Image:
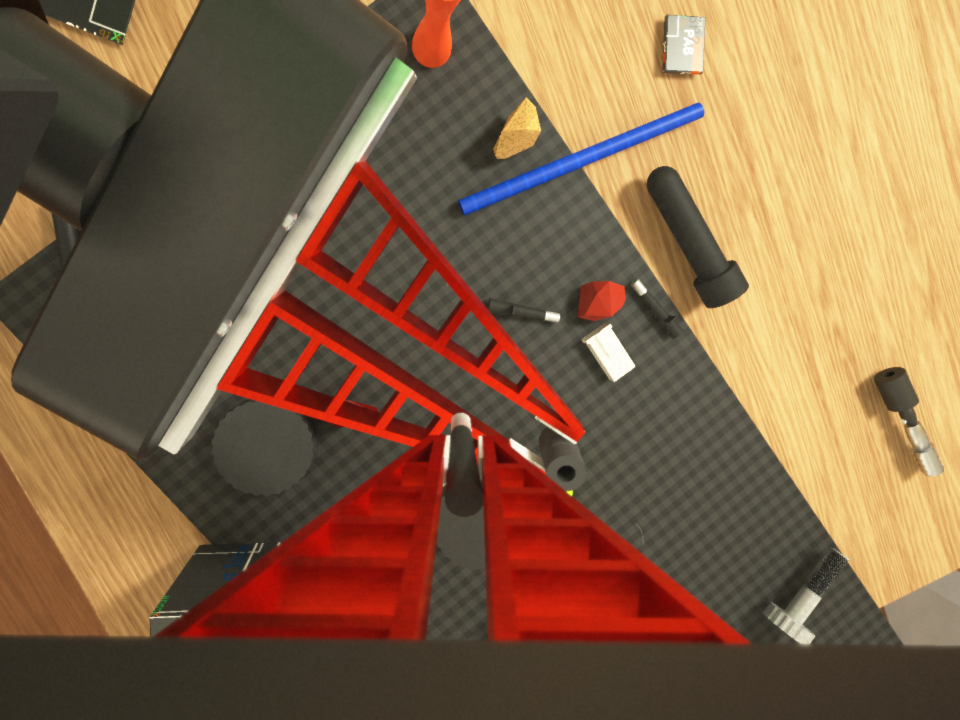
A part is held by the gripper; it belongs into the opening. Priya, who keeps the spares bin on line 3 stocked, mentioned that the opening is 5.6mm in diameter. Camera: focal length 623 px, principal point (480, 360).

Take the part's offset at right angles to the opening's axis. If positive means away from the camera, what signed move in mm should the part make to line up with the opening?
+26 mm
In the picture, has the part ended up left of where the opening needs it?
Yes
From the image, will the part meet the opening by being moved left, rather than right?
No
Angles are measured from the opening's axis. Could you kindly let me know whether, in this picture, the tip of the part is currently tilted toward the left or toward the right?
The tip is tilted toward the left.
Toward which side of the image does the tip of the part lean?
Left
